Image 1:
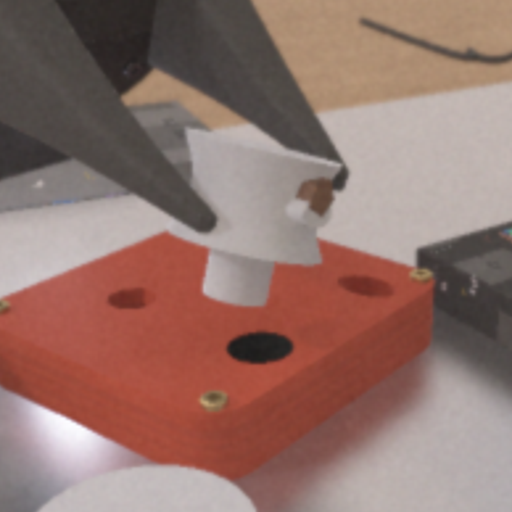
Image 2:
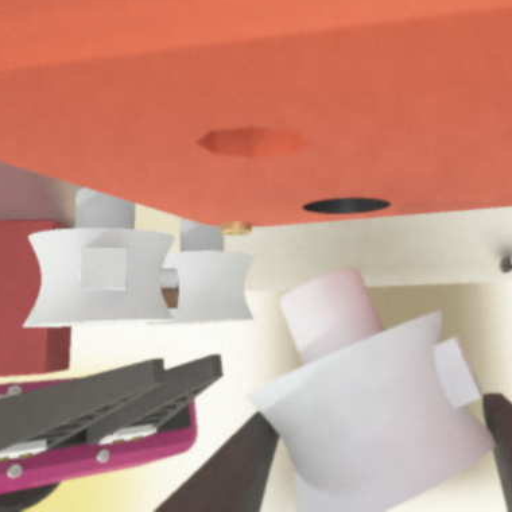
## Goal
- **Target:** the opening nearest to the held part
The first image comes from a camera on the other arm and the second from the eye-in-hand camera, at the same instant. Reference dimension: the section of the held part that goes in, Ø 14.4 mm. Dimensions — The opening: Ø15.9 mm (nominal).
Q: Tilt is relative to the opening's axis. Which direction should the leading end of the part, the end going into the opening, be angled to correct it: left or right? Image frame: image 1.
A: right
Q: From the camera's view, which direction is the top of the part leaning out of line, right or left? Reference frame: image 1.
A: Right
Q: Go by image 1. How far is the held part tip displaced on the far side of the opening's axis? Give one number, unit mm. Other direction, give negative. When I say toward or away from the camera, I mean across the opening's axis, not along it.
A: -1.4
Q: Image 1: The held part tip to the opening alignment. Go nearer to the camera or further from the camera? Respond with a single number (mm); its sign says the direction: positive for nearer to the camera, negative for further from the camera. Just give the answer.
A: -1.4
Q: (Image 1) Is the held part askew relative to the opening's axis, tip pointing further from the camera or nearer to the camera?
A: Nearer
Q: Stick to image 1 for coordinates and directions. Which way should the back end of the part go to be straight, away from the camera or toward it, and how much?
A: Toward the camera, 15 degrees.
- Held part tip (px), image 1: [234, 298]
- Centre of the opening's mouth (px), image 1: [260, 347]
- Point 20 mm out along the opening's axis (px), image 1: [256, 269]
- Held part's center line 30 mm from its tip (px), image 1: [260, 166]
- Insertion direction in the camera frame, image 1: [-0.03, 0.87, 0.49]
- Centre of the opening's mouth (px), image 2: [346, 206]
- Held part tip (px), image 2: [319, 284]
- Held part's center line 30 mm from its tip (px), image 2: [387, 456]
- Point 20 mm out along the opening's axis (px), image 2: [351, 320]
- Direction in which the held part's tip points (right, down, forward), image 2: [-0.39, -0.89, 0.23]
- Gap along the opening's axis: 13.7 mm
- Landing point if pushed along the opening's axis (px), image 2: [316, 205]
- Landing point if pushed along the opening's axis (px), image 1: [237, 351]
